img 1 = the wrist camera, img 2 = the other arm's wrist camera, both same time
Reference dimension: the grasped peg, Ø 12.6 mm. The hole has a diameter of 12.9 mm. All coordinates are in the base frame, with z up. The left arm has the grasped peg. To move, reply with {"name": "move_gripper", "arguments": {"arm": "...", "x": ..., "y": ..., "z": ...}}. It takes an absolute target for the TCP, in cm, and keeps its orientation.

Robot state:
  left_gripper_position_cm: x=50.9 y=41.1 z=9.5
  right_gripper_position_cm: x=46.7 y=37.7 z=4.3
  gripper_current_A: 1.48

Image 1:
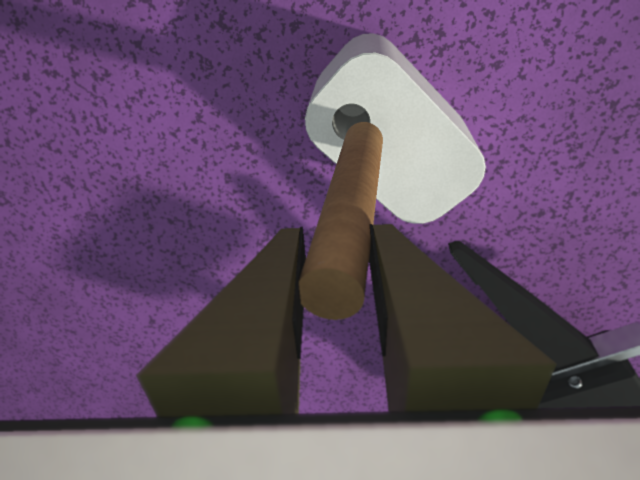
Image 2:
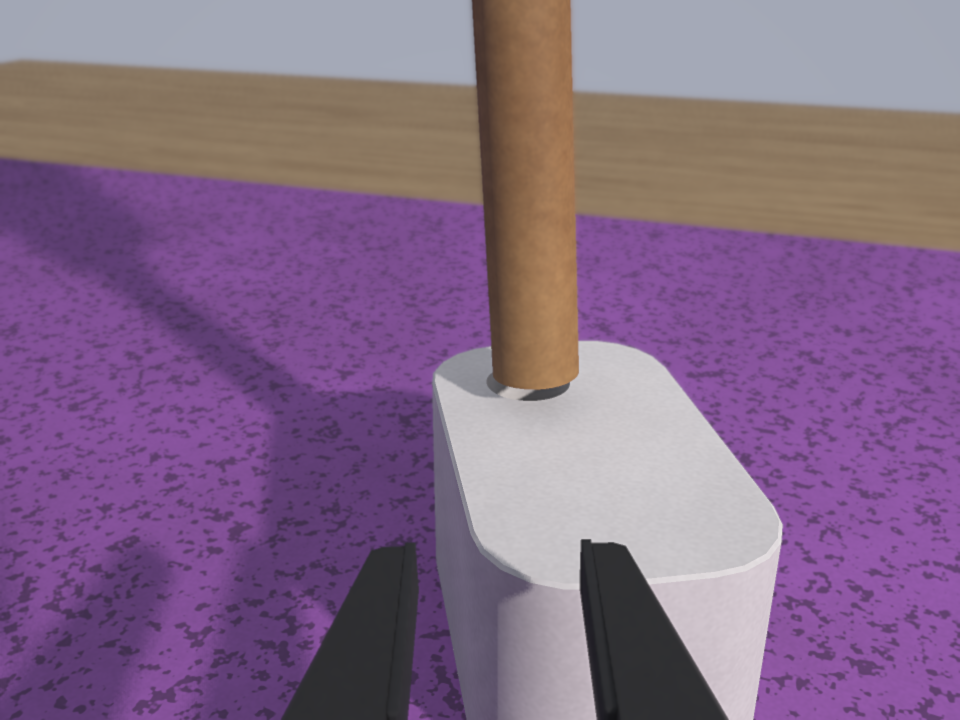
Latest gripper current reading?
1.48 A
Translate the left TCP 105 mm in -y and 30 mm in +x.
{"name": "move_gripper", "arguments": {"arm": "left", "x": 53.9, "y": 30.6, "z": 9.5}}
